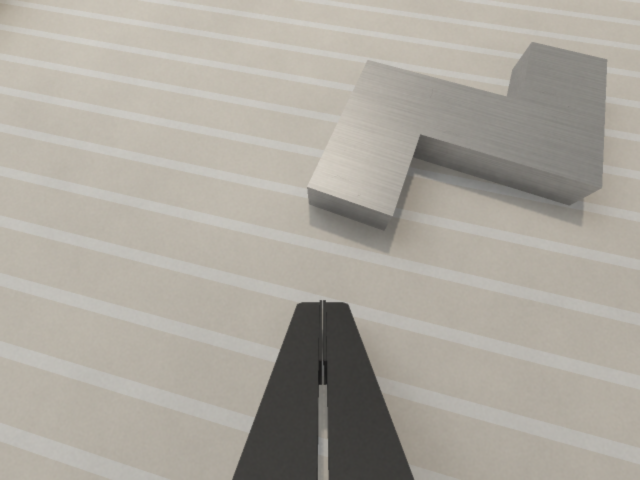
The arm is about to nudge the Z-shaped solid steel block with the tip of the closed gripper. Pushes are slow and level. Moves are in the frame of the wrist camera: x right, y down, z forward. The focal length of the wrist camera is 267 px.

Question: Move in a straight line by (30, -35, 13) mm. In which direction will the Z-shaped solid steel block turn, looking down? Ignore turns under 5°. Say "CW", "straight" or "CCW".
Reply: straight
